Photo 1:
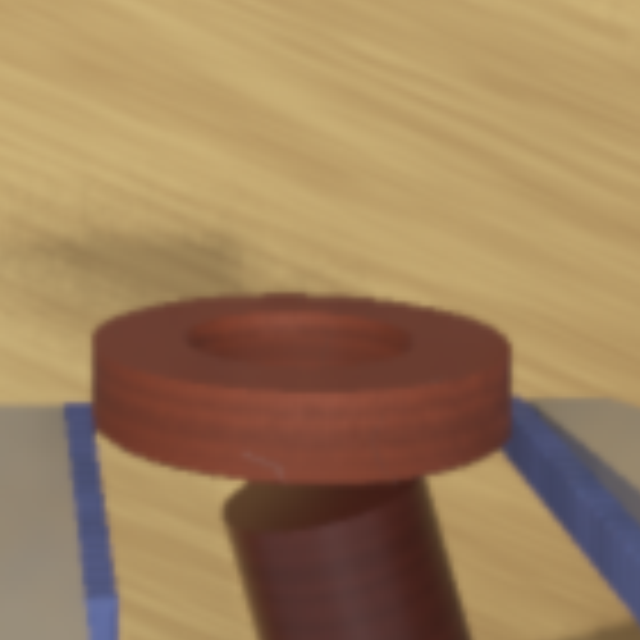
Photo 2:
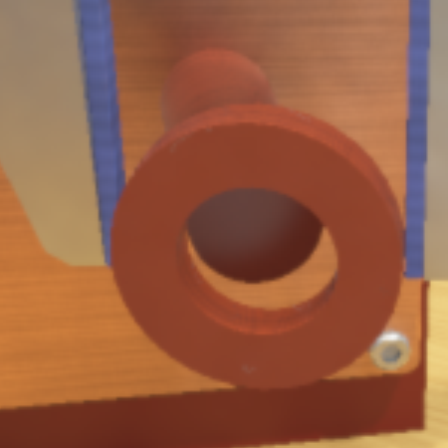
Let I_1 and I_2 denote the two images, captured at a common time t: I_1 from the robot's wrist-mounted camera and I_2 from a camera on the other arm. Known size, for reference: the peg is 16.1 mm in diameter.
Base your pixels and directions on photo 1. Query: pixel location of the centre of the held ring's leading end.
(299, 422)

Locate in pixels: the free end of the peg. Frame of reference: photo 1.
(321, 487)

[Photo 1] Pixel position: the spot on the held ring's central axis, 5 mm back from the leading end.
(298, 358)

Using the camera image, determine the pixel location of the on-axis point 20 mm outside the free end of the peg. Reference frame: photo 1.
(252, 240)

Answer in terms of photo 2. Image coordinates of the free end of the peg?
(256, 221)

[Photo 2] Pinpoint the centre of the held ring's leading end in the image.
(264, 239)

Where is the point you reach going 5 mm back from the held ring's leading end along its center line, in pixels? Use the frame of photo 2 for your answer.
(258, 257)

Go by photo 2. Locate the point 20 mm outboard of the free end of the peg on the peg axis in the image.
(280, 293)

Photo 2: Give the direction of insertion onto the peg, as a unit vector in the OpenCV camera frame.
[-0.28, -0.49, 0.82]

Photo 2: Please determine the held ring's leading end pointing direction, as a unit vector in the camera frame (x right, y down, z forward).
[-0.02, -0.51, 0.86]

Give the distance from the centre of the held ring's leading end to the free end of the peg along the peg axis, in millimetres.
5.3 mm

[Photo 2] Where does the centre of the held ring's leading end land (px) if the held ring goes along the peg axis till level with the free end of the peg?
(258, 221)

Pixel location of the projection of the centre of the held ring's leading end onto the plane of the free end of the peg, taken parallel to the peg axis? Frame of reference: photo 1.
(318, 488)

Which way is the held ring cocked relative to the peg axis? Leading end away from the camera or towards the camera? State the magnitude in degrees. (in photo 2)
Away, 3.6 degrees

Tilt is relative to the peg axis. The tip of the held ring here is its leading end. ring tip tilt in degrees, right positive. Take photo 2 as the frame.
14.6

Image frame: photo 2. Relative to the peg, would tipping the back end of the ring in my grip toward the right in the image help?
Yes

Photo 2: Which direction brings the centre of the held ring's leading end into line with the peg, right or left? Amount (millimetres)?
Left, 0.3 mm

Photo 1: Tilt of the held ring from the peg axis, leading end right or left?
Left

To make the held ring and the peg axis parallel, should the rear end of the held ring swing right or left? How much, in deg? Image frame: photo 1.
Left, 15.0 degrees
